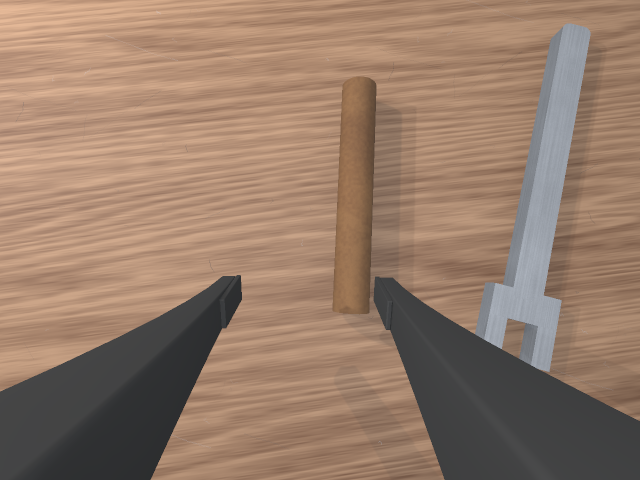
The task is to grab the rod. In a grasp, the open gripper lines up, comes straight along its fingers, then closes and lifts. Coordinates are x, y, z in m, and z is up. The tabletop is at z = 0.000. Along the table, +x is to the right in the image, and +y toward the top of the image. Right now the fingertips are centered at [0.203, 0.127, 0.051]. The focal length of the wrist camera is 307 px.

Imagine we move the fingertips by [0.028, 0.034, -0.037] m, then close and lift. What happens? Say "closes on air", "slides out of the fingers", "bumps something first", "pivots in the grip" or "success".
success
